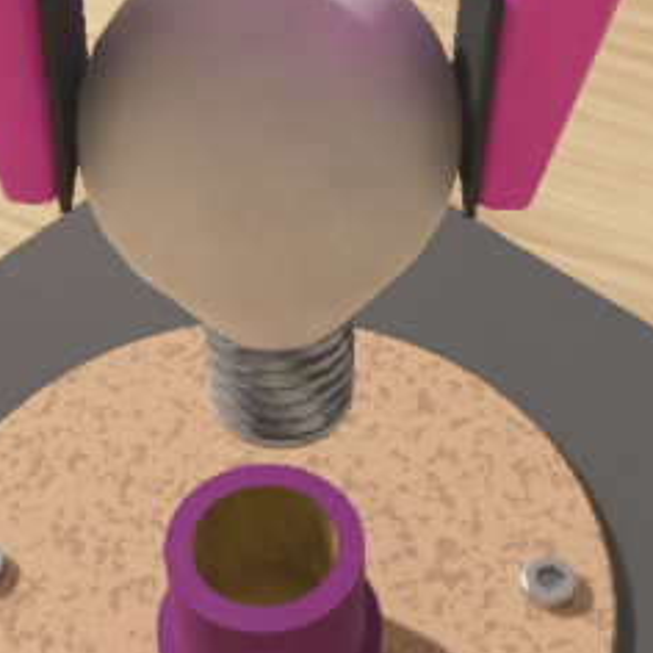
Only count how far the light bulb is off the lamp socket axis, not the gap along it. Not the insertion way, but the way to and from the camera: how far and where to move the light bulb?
6.1 mm closer to the camera
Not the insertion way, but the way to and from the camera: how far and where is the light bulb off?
6.1 mm too far from the camera
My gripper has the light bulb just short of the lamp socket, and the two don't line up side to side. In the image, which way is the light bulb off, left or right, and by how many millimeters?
Right, 2.5 mm
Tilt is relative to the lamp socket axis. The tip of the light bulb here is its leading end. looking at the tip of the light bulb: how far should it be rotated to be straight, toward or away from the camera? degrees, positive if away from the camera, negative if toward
+2°
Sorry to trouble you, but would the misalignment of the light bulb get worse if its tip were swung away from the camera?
No
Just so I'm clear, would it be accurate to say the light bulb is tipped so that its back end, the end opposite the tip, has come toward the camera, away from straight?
No
